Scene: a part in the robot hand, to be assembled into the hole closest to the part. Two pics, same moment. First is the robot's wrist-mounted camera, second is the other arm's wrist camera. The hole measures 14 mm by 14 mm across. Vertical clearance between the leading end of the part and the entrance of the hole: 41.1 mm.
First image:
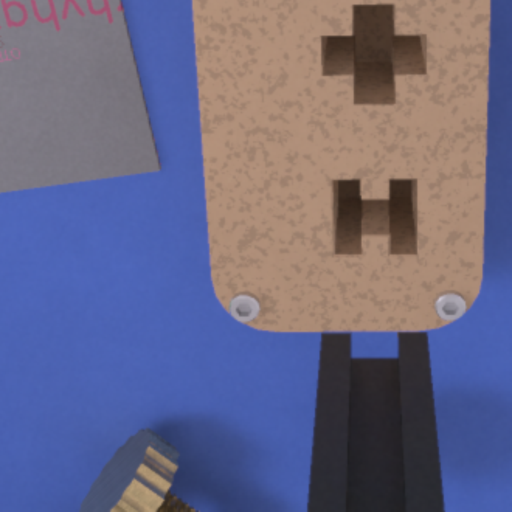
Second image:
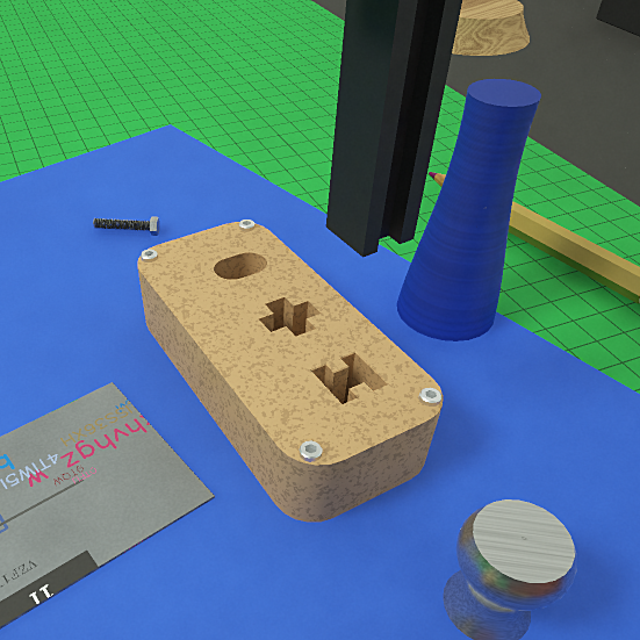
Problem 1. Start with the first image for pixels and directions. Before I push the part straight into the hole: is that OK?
Yes. It's lined up and straight, so push it straight in.
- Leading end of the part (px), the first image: [374, 373]
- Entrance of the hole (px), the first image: [375, 218]
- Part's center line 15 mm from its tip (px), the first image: [375, 458]
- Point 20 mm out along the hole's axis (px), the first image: [376, 283]
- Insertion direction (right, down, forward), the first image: [0.01, -0.30, 0.95]
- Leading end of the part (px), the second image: [368, 236]
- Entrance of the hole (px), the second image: [349, 376]
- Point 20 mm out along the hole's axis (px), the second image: [358, 314]
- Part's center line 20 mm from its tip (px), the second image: [382, 142]
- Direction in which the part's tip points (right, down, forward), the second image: [0.02, 0.68, 0.73]
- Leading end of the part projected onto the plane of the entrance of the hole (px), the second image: [347, 377]
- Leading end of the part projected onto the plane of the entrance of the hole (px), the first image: [373, 218]
